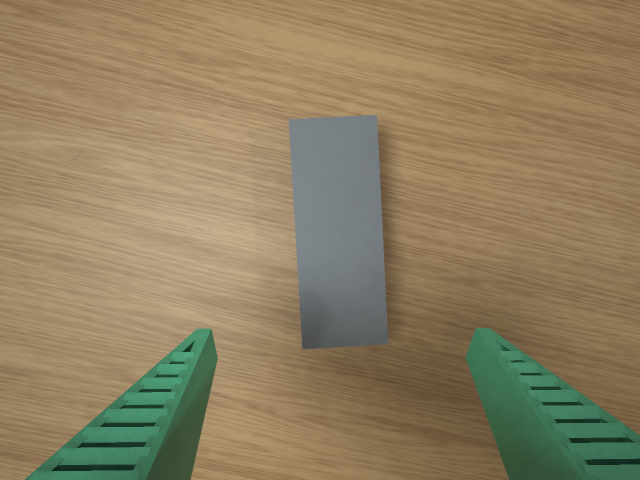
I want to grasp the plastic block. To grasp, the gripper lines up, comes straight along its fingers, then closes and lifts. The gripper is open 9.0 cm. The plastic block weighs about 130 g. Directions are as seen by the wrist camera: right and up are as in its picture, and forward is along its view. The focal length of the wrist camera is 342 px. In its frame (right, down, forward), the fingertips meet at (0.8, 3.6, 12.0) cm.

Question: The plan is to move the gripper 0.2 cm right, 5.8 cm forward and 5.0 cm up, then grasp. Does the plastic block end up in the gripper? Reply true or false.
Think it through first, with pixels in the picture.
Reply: Open fingertips: (253, 212) and (425, 213)
Their height above the table: 2.5 cm
Way in: clear.
The fingers overlap it by 0.6 cm from their tips.
Width at the pads: 4.5 cm
Once gripped, the pads press on it about 5° from head-on.
Weight: about 130 g
Center of mass: (337, 233)
The pads can hold that.
Answer: true
